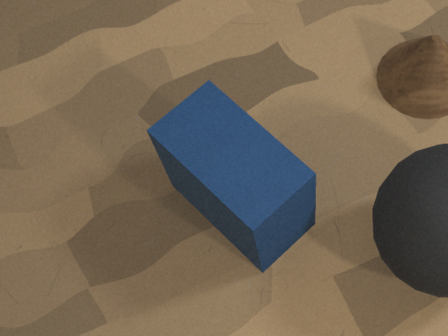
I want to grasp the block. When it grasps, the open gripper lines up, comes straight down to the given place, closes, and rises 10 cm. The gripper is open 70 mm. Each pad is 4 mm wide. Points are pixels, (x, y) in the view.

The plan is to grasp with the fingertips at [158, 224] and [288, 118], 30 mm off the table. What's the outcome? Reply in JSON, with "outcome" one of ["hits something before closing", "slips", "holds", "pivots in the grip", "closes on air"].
{"outcome": "holds"}
